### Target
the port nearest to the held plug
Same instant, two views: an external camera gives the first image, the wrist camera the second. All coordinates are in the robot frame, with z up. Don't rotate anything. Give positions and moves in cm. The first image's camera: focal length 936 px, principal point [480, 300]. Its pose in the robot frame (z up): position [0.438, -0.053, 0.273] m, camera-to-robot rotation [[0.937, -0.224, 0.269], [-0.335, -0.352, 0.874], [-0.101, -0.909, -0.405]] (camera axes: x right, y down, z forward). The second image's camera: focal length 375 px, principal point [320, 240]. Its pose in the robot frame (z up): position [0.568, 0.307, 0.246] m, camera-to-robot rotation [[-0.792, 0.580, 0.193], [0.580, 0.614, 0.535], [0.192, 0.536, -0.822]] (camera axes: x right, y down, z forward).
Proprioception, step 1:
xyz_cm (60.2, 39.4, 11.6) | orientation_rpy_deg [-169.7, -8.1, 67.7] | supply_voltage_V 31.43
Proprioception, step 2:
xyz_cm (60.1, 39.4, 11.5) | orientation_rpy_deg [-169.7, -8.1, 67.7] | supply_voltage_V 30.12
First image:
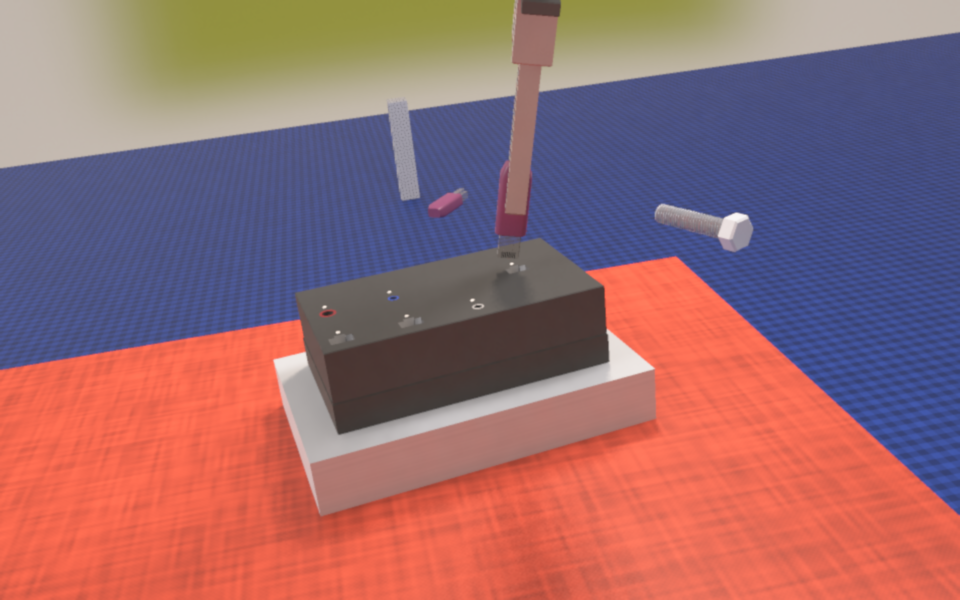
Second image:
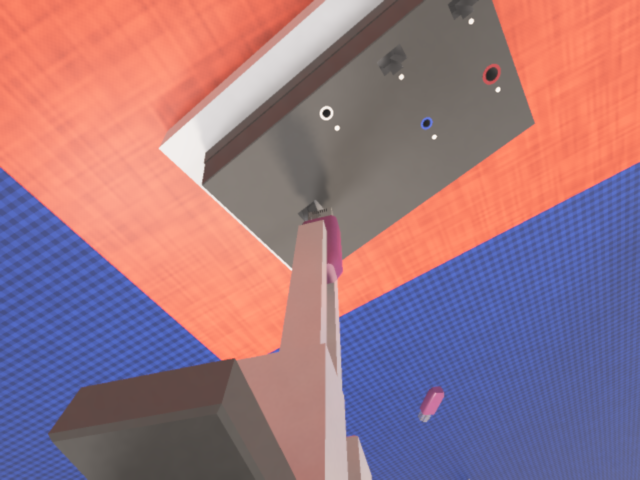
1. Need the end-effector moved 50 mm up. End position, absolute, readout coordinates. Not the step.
(60.1, 39.4, 16.5)
